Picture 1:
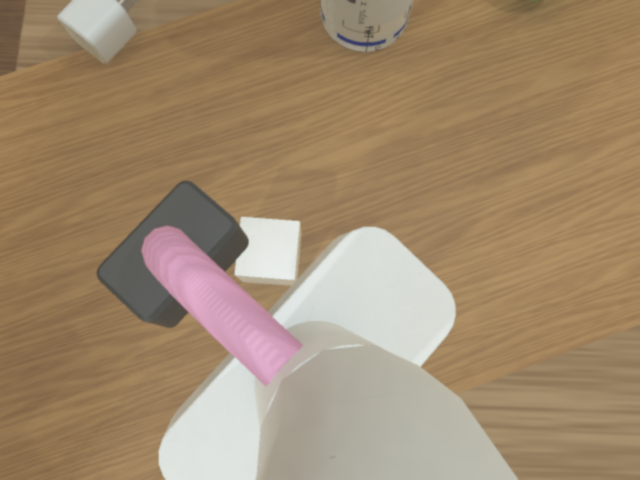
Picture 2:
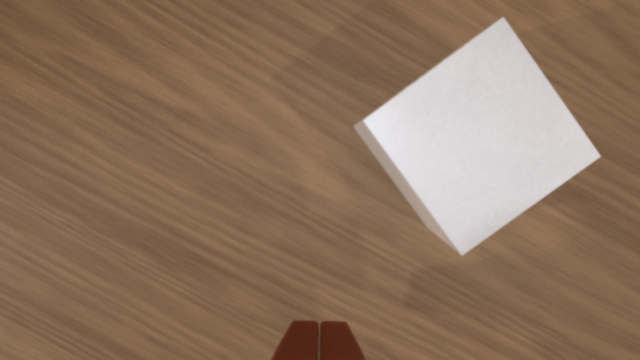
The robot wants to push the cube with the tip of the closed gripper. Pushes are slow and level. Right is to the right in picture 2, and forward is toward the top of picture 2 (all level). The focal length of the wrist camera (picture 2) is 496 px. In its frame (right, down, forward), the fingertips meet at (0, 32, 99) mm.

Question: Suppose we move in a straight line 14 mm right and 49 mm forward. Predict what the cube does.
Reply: It slides, and turns clockwise by about 40° (seen from above).

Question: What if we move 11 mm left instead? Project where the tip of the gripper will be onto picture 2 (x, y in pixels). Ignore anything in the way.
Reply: (262, 339)

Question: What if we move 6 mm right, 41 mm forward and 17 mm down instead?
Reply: (346, 131)
